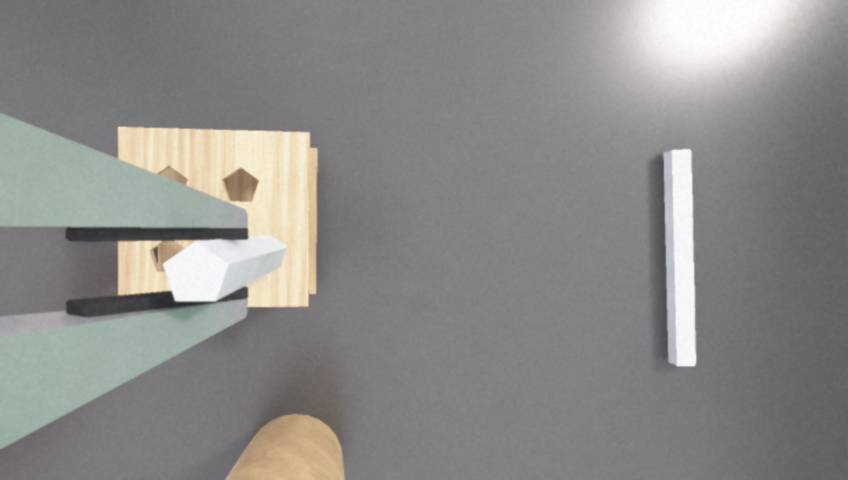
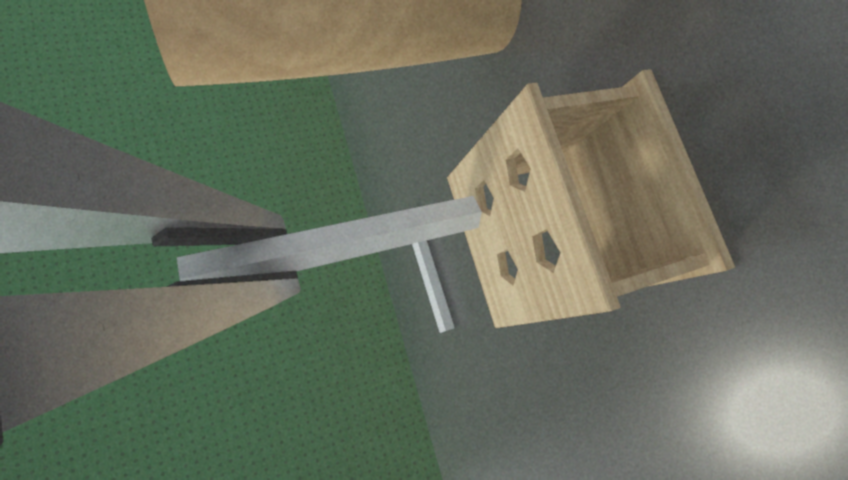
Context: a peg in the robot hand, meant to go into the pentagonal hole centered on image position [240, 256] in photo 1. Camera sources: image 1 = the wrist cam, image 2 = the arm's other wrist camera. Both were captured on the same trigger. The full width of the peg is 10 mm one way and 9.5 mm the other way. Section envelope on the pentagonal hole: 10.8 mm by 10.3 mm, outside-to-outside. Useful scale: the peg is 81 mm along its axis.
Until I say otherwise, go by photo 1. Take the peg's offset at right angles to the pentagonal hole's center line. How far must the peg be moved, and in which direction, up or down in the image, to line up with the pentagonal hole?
1.1 mm down
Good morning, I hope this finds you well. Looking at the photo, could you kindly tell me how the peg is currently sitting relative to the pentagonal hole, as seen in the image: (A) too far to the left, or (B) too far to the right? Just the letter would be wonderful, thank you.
B
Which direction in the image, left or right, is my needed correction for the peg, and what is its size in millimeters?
Left, 8.7 mm
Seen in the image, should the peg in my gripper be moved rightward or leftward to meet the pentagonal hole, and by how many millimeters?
Leftward, 8.7 mm
